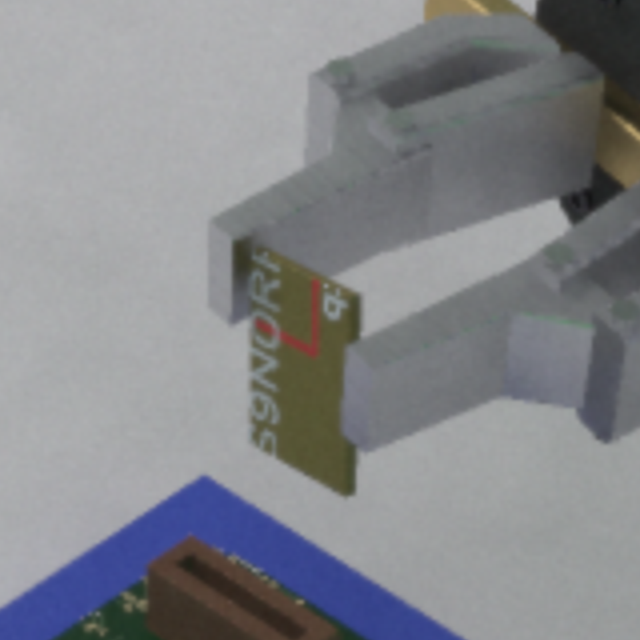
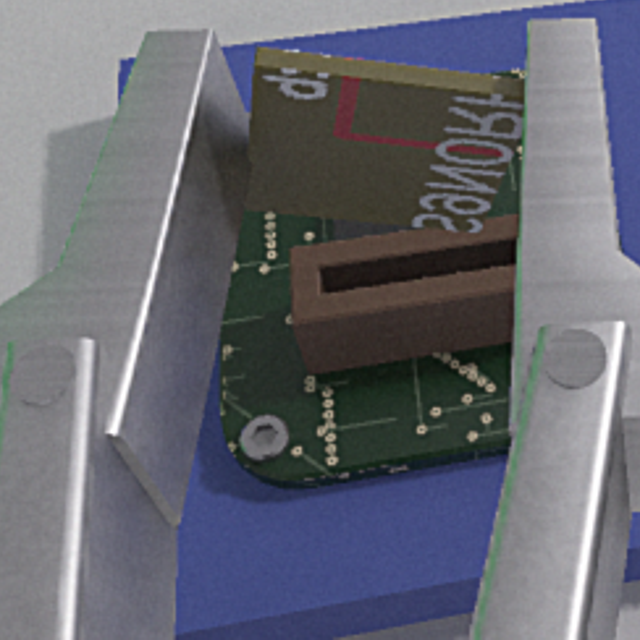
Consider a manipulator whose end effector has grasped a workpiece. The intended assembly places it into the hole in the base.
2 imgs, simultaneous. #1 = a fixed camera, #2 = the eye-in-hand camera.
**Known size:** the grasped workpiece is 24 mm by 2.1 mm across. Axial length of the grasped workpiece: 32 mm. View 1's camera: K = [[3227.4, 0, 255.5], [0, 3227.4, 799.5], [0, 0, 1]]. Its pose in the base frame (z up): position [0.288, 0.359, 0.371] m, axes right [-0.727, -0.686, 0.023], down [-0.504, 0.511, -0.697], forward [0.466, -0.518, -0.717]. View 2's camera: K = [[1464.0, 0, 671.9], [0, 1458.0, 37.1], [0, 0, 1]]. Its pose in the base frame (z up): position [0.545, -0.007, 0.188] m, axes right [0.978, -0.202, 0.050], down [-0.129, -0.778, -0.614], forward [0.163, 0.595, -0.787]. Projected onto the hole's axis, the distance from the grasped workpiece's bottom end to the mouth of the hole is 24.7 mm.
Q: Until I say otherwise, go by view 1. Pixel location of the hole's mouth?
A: (242, 596)
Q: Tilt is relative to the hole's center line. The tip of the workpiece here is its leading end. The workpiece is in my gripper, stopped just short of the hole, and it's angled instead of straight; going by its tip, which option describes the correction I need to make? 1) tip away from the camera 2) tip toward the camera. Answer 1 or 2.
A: 1
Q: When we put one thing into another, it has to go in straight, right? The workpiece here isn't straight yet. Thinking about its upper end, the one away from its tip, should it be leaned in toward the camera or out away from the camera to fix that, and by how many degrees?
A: In toward the camera, 15 degrees.
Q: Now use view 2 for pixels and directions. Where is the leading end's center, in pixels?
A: (365, 213)
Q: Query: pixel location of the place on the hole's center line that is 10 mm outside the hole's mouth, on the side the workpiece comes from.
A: (419, 221)
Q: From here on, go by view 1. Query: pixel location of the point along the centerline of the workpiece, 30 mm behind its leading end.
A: (305, 282)
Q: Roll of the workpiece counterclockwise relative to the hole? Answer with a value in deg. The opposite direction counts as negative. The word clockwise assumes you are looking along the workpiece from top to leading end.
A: -10
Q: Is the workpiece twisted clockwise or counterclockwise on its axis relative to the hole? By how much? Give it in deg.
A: clockwise, 10°
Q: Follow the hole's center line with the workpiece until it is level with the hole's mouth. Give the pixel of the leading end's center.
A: (296, 590)
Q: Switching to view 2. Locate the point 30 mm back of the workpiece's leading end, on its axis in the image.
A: (396, 83)
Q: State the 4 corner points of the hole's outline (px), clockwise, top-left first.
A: (318, 267), (529, 235), (533, 260), (319, 293)
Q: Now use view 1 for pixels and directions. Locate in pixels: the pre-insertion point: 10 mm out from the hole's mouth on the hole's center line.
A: (243, 548)
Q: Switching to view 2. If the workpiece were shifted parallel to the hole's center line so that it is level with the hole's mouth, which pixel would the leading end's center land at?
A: (389, 321)
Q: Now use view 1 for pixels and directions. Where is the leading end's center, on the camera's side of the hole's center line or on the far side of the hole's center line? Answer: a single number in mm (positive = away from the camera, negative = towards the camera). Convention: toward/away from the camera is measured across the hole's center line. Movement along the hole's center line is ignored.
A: 2
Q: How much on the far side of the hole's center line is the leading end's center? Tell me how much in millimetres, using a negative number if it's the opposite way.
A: 2
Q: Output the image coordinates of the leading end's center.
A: (301, 469)
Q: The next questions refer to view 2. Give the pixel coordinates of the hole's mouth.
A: (426, 263)
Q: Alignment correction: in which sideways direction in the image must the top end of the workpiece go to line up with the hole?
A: Left
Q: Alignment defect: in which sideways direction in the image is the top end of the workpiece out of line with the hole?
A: Right
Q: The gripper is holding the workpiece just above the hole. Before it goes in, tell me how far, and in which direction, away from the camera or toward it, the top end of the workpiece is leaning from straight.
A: 11 degrees, toward the camera
